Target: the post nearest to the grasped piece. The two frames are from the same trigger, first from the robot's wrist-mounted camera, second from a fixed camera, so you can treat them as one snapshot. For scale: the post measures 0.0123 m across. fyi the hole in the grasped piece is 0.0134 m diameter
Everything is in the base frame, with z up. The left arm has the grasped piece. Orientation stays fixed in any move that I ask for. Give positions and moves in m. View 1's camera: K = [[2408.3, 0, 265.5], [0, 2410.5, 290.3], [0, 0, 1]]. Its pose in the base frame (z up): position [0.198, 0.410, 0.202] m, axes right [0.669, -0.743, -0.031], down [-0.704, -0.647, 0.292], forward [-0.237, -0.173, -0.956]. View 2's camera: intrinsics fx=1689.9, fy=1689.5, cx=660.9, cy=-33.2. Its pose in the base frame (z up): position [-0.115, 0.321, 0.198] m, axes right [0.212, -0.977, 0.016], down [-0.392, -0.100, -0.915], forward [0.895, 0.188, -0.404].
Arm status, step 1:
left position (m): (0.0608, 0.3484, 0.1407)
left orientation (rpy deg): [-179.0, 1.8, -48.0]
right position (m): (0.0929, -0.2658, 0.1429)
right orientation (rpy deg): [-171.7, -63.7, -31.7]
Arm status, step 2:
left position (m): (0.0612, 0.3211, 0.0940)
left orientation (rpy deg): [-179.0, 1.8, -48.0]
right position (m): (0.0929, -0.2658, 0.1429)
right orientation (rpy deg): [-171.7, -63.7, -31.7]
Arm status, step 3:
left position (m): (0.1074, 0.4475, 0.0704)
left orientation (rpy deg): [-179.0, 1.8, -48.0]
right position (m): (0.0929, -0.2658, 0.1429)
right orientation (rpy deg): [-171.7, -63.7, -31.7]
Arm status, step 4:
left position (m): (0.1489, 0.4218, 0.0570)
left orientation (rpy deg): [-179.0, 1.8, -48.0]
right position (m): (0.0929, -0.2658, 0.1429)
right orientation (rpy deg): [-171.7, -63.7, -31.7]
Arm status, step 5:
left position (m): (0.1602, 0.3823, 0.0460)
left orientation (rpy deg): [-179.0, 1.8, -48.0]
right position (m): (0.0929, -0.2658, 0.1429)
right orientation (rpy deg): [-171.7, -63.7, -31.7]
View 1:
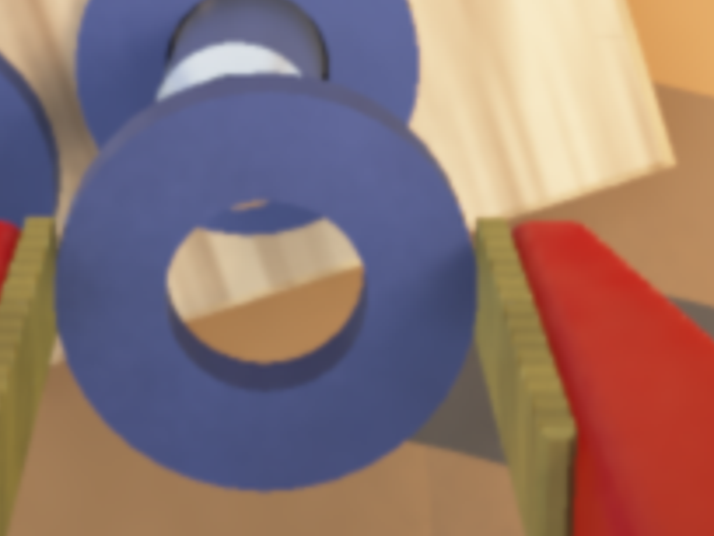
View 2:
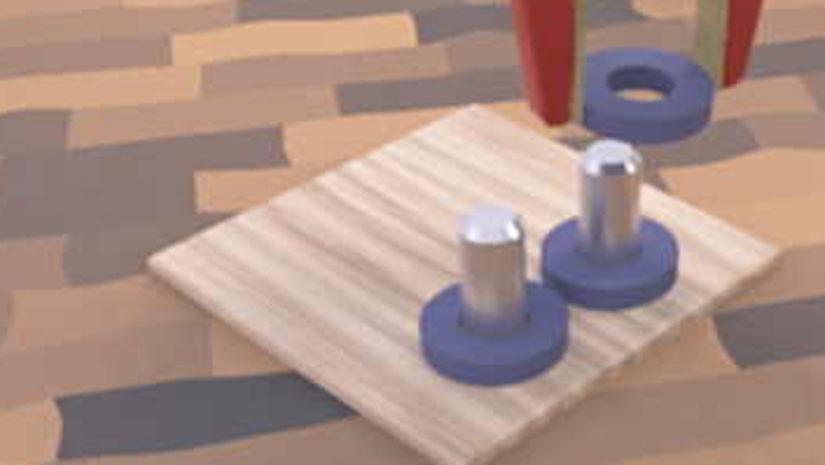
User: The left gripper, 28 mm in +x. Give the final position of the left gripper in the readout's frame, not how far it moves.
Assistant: (0.1882, 0.3823, 0.0460)

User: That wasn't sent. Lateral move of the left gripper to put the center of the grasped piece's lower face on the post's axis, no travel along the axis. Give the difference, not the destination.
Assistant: (0.0033, 0.0064, 0.0000)

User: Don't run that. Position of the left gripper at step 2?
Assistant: (0.0612, 0.3211, 0.0940)
